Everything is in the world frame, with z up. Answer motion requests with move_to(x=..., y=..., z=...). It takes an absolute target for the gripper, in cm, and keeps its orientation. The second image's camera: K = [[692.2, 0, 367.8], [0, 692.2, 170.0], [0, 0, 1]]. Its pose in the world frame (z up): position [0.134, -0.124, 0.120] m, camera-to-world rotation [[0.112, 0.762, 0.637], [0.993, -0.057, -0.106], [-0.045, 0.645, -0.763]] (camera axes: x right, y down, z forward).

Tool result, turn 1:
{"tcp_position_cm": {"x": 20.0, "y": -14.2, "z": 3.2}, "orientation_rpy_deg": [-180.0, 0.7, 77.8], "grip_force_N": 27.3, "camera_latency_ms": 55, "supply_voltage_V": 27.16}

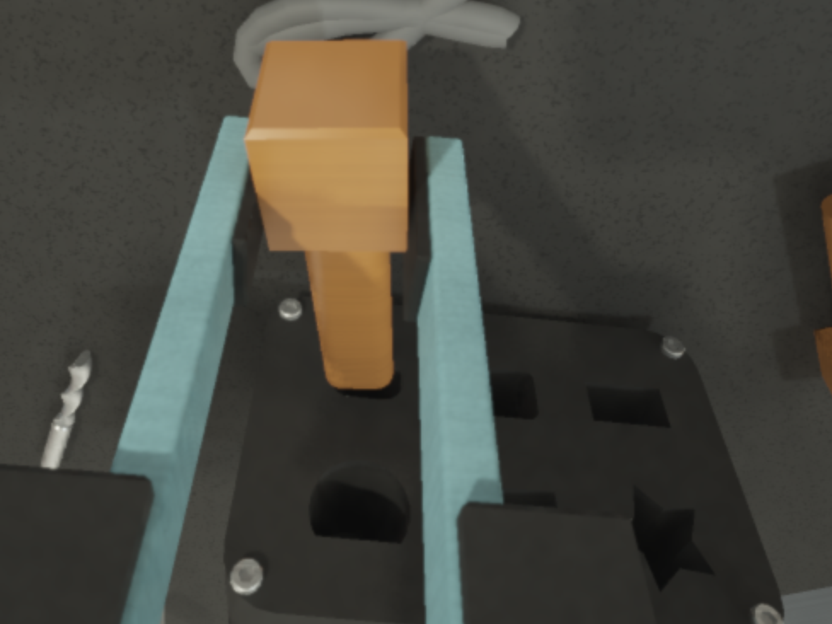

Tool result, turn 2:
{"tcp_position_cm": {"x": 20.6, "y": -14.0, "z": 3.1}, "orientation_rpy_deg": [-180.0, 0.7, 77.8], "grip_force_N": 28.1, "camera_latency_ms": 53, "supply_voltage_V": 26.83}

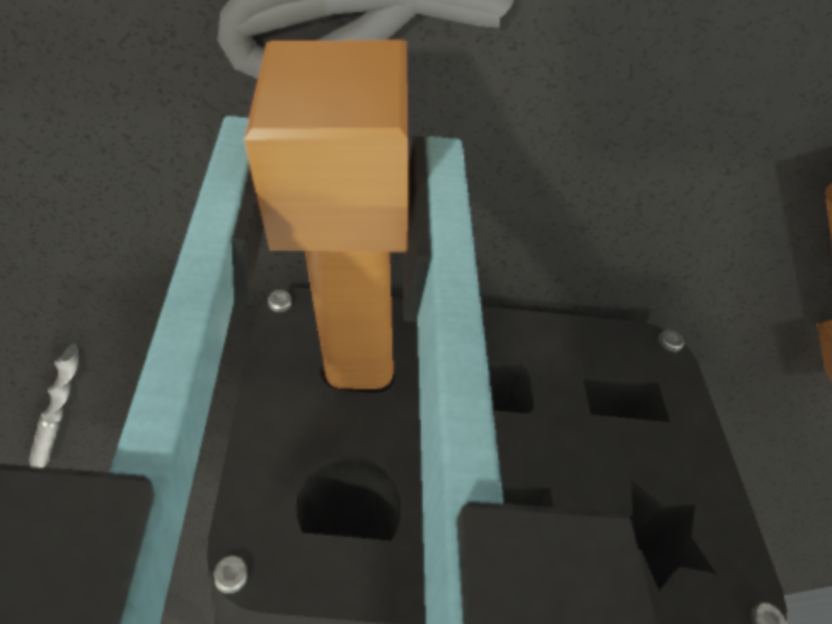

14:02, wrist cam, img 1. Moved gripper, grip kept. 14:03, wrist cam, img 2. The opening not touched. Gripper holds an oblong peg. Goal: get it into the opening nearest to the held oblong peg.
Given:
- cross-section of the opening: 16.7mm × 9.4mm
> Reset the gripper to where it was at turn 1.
move_to(x=20.0, y=-14.2, z=3.2)
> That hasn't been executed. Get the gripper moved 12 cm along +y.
move_to(x=20.6, y=-2.0, z=3.1)
